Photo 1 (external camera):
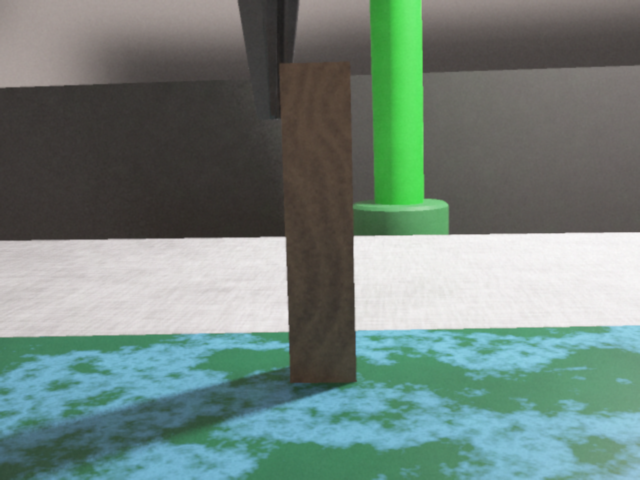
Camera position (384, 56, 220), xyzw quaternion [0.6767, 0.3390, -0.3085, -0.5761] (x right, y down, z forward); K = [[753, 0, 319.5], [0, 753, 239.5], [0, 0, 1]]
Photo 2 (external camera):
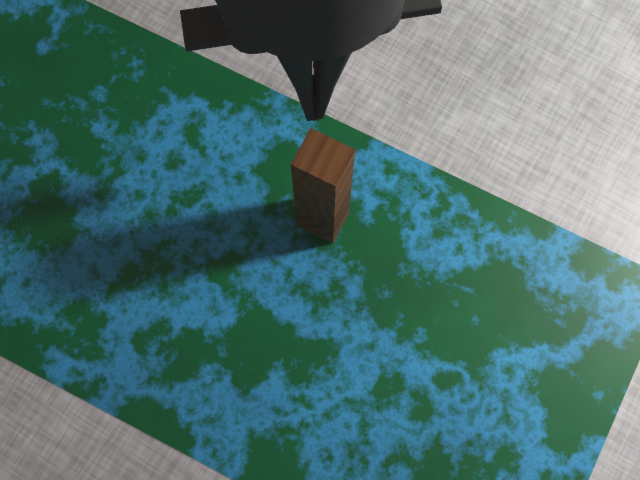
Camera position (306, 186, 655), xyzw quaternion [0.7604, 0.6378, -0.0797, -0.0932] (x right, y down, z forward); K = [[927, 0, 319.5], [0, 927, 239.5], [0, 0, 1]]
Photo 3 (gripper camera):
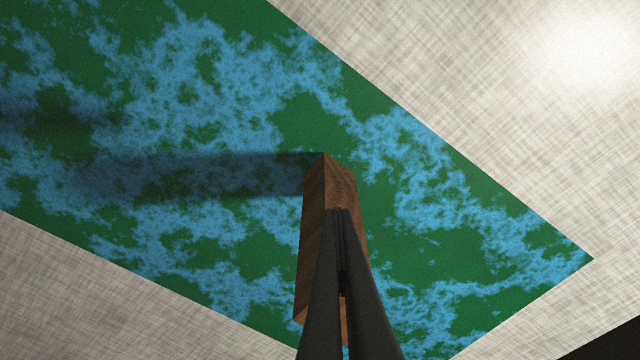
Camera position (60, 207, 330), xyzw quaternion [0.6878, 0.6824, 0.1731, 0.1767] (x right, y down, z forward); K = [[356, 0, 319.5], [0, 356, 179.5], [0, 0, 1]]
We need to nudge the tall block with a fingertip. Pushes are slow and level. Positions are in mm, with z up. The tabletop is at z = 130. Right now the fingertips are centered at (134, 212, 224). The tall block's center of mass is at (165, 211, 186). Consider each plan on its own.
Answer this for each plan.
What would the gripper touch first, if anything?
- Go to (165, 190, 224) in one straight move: The tall block
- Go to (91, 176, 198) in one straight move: Nothing
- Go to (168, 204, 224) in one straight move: The tall block
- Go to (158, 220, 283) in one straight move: Nothing
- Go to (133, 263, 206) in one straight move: Nothing
